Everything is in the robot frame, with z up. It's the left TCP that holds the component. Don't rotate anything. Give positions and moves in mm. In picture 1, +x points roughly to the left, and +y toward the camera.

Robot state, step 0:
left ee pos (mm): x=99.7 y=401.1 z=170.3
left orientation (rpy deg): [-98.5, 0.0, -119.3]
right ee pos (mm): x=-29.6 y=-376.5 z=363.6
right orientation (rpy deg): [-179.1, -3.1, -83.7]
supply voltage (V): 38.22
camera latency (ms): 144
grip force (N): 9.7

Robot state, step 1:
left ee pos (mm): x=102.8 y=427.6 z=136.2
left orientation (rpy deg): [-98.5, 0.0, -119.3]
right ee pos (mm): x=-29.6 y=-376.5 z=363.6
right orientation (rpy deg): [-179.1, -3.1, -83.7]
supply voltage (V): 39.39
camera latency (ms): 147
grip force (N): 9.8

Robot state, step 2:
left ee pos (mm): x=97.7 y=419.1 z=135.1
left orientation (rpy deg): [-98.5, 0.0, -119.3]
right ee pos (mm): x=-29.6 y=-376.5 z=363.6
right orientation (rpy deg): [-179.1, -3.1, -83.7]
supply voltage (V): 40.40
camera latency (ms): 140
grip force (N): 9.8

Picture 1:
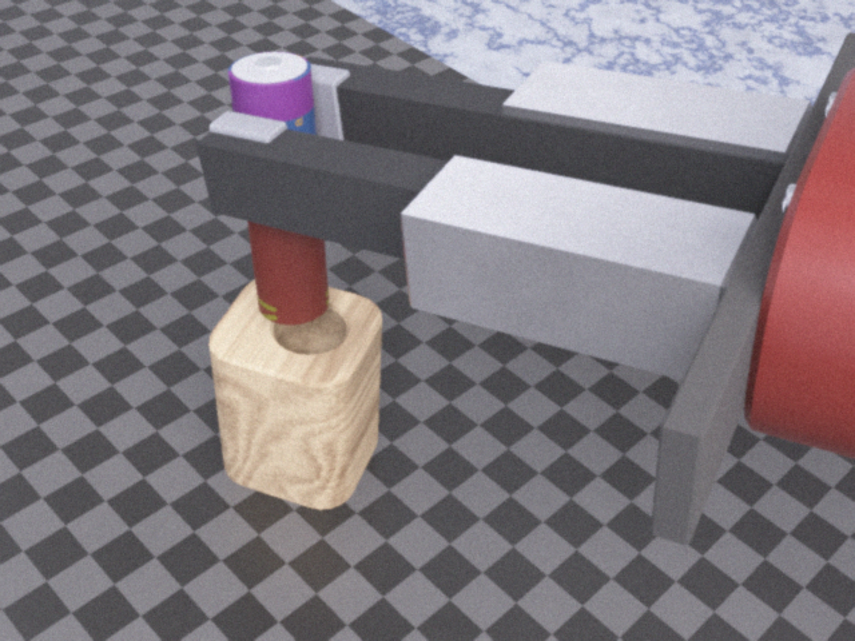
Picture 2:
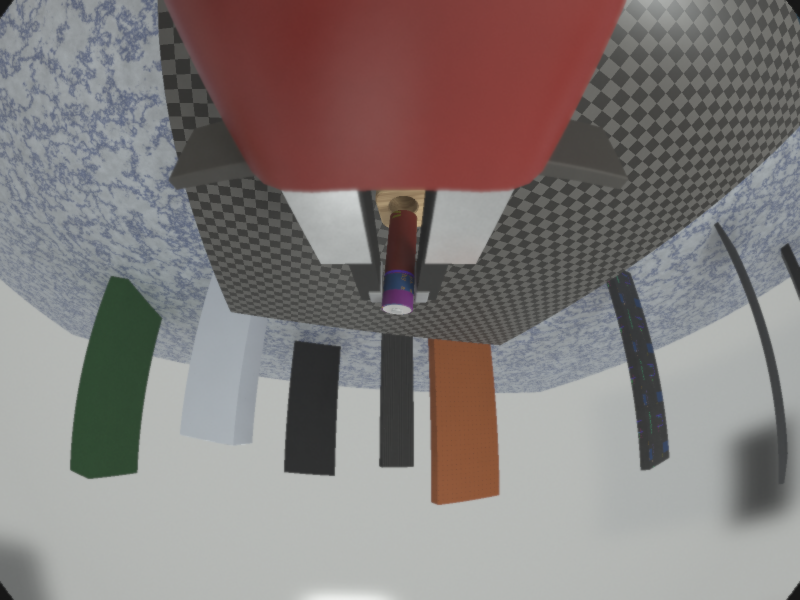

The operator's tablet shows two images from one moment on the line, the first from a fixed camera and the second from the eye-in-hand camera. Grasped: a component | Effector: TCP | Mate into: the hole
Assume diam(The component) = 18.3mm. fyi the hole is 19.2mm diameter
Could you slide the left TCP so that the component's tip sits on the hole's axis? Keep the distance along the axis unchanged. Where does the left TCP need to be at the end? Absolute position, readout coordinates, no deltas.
x=93.7 y=421.1 z=135.1
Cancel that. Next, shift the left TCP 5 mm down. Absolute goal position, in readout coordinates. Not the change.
x=97.7 y=419.1 z=130.1
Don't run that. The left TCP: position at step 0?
x=99.7 y=401.1 z=170.3
